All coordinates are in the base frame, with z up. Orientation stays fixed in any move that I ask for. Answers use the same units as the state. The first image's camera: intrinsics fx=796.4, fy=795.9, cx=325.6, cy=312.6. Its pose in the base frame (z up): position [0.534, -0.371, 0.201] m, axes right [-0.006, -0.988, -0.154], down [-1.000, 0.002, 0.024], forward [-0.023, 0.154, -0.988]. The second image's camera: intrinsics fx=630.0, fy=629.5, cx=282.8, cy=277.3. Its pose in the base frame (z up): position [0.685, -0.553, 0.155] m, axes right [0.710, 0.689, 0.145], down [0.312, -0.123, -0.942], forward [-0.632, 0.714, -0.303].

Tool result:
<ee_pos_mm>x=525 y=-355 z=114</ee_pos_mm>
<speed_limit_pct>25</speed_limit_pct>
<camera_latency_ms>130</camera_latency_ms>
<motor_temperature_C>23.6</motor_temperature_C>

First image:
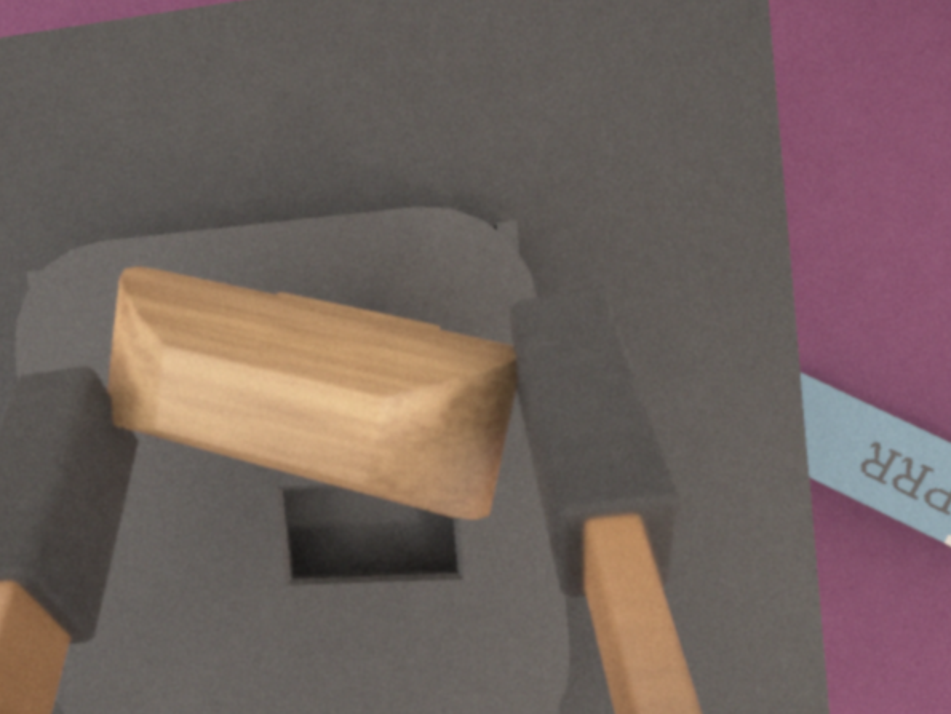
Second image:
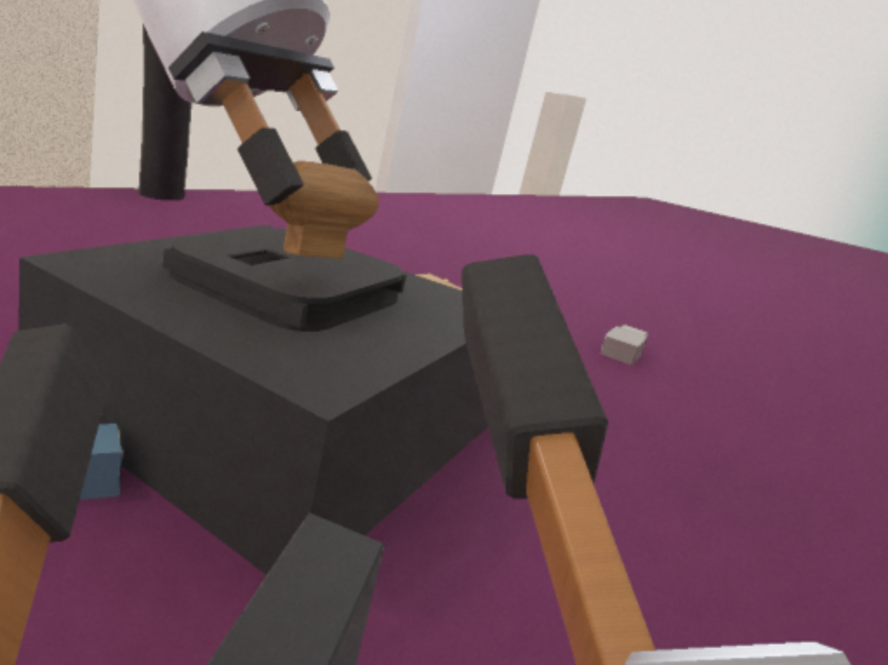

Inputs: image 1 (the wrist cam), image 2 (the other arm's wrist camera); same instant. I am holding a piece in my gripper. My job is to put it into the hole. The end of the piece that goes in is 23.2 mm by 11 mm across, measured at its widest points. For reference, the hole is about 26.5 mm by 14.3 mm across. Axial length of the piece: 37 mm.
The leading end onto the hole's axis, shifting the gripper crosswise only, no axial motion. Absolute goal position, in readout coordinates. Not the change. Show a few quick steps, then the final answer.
Now at x=525 y=-355 z=114
Move by x=-30 y=-1 z=0
x: 525 - 30 = 495
y: -355 - 1 = -356
z: 114 + 0 = 114
Answer: x=495 y=-356 z=114
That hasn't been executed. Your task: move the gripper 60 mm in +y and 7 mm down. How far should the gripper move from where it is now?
x=0 y=60 z=-7
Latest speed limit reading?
25%
